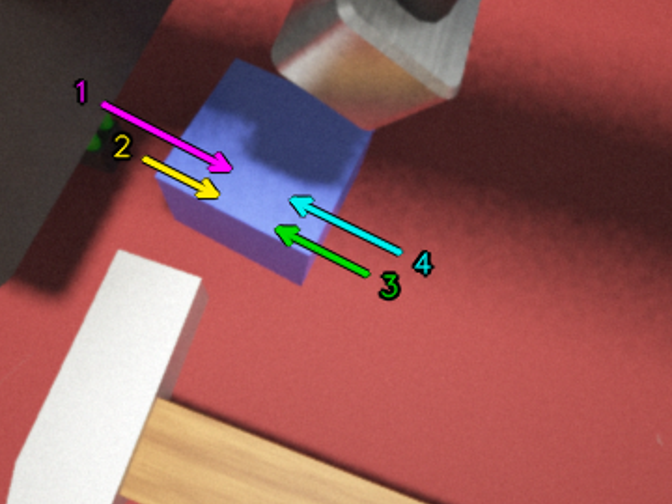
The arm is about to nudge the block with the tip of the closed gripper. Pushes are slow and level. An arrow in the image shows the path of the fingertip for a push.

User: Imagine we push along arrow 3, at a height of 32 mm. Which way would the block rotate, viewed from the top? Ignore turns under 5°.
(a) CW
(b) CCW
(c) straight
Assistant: a
